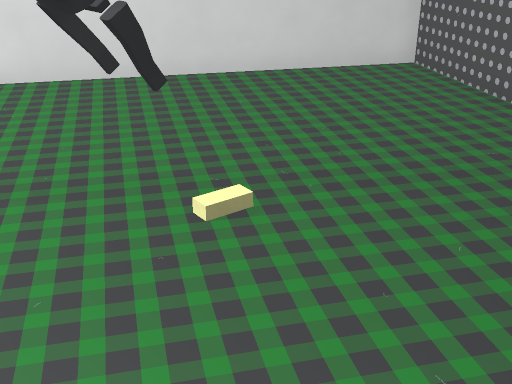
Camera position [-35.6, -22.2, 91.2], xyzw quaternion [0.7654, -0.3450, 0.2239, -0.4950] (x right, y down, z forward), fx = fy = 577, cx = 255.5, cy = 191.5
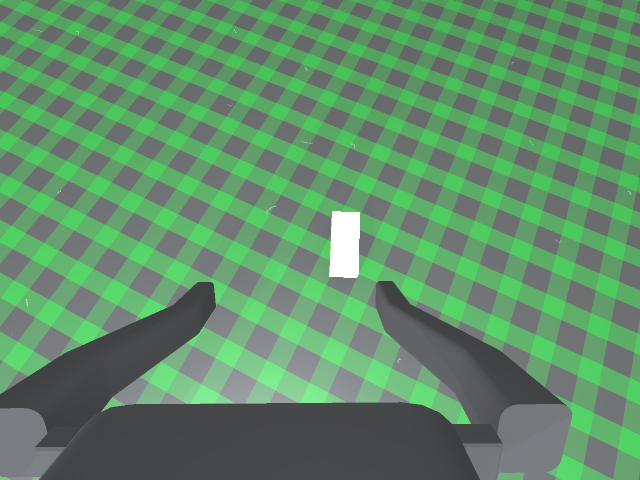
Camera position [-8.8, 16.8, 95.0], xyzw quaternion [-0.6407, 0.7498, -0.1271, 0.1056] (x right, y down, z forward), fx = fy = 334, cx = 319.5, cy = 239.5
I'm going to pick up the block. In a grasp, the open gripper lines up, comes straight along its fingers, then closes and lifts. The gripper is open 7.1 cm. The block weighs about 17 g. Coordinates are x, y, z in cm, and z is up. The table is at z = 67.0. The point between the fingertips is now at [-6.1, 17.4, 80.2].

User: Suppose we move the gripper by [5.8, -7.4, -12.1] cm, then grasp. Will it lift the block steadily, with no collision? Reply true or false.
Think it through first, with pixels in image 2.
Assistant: Open fingertips: [340, 238] and [423, 237]
Their height above the table: 1.1 cm
Way in: a finger hits the block at [333, 248].
Answer: false
